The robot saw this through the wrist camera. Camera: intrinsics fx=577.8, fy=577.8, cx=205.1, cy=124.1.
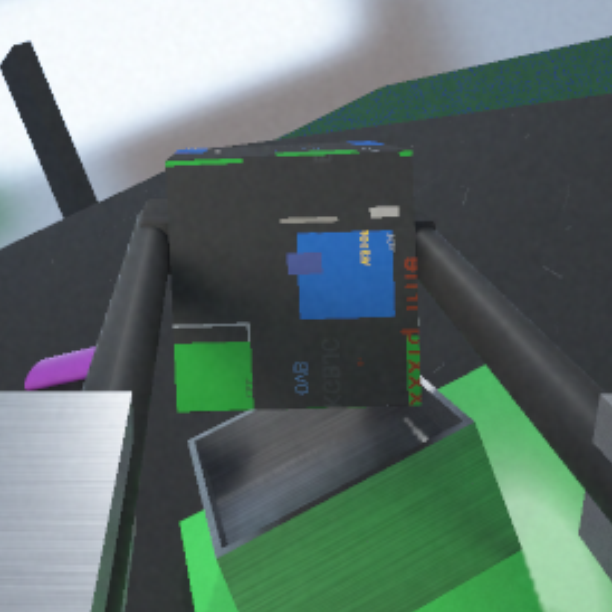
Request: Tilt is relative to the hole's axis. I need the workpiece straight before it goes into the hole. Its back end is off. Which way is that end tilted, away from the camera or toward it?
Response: Away from the camera.
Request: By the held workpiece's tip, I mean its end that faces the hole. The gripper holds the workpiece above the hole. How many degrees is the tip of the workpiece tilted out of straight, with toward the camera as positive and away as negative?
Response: +2.8°
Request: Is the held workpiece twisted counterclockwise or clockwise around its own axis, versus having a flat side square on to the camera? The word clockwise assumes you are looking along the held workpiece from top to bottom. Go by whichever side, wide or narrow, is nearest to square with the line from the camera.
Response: counterclockwise
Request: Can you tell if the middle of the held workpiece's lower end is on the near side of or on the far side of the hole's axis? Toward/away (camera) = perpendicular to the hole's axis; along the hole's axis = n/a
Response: far side
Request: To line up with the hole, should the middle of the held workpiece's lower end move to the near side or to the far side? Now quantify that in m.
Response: near side, 0.0097 m
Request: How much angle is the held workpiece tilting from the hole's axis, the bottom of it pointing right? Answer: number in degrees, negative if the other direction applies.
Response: -19.1
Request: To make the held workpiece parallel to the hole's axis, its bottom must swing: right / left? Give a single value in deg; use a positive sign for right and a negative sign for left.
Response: 19.1
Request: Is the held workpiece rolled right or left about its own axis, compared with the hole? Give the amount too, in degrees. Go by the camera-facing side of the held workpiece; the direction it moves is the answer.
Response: left, 11.2°
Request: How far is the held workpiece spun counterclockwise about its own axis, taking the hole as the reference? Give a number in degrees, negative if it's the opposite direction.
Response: -11.2
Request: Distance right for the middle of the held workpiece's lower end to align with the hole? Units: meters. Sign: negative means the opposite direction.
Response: 0.0004
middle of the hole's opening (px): (314, 432)
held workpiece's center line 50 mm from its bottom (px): (281, 185)
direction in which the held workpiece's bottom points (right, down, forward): [0.05, 1.00, 0.02]
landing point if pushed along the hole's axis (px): (304, 411)
